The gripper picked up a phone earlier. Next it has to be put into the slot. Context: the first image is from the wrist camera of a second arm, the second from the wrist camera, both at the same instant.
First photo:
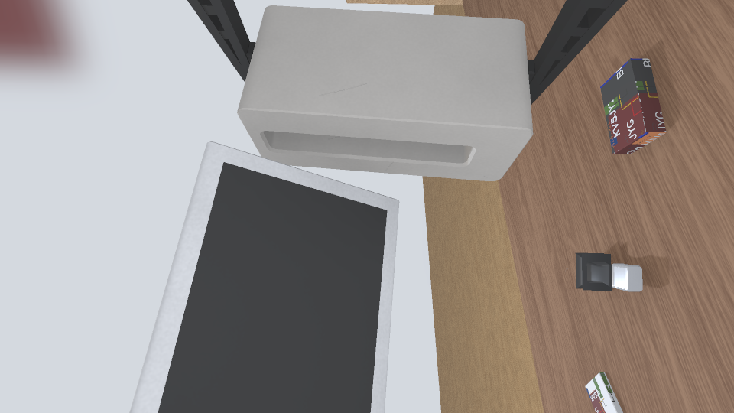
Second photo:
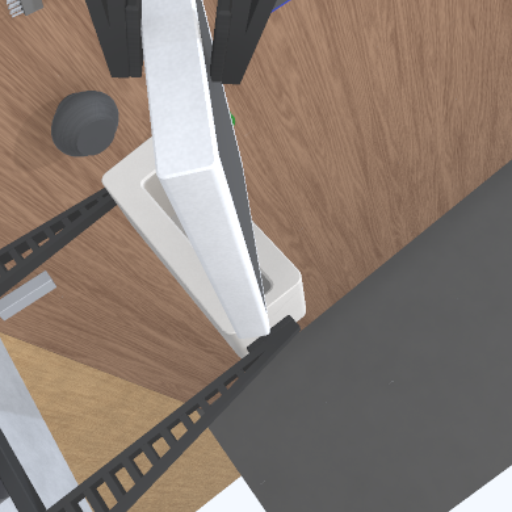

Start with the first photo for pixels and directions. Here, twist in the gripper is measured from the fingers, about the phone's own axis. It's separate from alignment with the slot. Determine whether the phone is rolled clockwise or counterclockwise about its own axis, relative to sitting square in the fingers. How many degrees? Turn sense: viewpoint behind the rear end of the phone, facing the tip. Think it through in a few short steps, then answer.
Across its tip, its midline runs from (207, 147) to (391, 203)
Square in the fingers, that would run from (211, 140) to (382, 207)
So it's rolled about 10° counterclockwise
Answer: counterclockwise, 10 degrees
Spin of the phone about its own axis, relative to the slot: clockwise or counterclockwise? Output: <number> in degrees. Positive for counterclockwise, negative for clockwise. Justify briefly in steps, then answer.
Across its tip, its midline runs from (207, 147) to (391, 203)
Matched to the slot, that would run from (214, 171) to (407, 186)
So it's rolled about 30° clockwise
Answer: -30
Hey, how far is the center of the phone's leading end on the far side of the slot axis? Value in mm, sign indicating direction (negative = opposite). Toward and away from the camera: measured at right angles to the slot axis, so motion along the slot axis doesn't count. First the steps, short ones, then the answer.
The first photo: tip at (309, 178), slot at (366, 149)
The second photo: tip at (240, 246), slot at (202, 231)
Let g be the gap along the axis, d the offset away from the first photo's camera, and s the offset to the right in the first photo
s ≈ -16.0 mm
In the first photo it looks 11.0 mm out along the axis: 0.86 g + 0.5 d + 0.04 s = 11.0
In the second photo it looks 8.8 mm across the axis (right is positive): 0.99 d - 0.1 s = 8.8
Solving: g = 9.3 mm, d = 7.3 mm
Answer: 7.3
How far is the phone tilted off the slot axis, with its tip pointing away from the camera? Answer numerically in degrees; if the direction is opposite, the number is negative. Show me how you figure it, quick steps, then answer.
If it were straight, the phone would be seen about 65° from end-on
It's seen about 66° from end-on
Its rear end leans 66 - 65 = 1° farther from the camera, so its tip points closer to the camera
Answer: -1
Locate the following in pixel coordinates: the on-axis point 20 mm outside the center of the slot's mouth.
(359, 210)
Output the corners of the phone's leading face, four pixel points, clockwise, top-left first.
(209, 140), (399, 200), (384, 207), (205, 154)
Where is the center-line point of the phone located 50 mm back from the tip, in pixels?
(281, 349)
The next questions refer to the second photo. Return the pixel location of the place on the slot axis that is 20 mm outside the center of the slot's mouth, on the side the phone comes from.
(191, 206)
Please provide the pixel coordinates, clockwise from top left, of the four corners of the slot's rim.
(140, 183), (164, 164), (273, 285), (246, 306)
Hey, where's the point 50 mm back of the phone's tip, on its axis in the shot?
(215, 171)
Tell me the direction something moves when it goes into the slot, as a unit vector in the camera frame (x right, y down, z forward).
[0.27, 0.33, 0.90]
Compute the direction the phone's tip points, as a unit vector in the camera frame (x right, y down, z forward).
[0.26, 0.34, 0.90]
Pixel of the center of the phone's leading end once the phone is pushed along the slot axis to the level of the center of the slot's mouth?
(243, 256)
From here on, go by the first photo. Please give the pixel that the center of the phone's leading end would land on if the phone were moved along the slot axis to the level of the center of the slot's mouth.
(314, 153)
